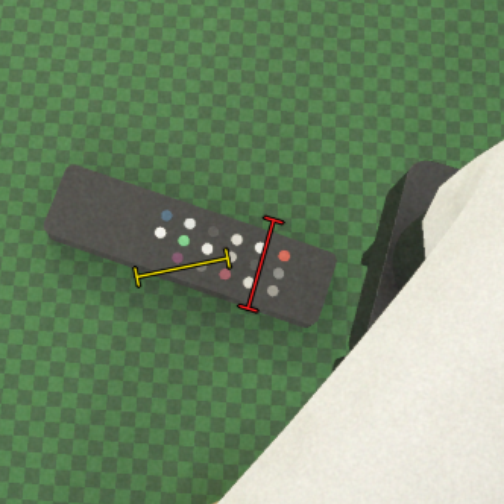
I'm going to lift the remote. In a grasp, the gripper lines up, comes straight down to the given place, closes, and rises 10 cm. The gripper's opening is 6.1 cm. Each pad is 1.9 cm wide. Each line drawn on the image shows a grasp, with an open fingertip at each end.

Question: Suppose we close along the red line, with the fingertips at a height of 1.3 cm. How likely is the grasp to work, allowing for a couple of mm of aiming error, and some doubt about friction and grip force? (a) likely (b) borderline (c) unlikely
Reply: a
